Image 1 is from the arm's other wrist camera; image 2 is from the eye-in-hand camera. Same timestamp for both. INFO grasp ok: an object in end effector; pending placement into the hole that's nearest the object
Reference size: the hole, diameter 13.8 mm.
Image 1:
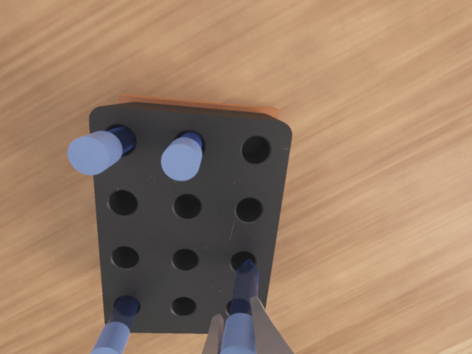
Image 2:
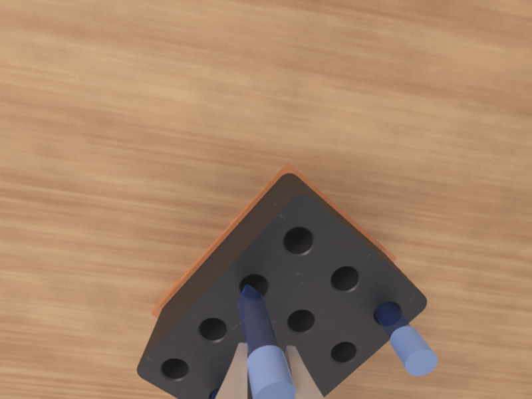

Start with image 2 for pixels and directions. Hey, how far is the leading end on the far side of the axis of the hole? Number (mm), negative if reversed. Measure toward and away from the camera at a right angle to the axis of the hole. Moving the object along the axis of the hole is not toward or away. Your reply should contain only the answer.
-1

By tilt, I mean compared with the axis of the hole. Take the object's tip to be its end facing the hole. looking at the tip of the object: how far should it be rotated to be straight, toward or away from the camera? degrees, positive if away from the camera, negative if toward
+5°

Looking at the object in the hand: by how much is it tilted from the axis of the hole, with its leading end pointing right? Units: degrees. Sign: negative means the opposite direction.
-9

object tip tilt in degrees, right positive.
-9
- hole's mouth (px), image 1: x=243, y=263
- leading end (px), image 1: x=249, y=261
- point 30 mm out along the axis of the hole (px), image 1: x=249, y=303
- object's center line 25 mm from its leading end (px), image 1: x=245, y=294
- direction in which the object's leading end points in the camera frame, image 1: [0.11, -0.34, 0.94]
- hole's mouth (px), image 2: x=254, y=287
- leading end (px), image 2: x=247, y=287
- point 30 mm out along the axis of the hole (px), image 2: x=255, y=331
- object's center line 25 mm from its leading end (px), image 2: x=256, y=325
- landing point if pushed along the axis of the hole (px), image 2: x=247, y=286
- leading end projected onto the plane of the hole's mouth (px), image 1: x=249, y=260
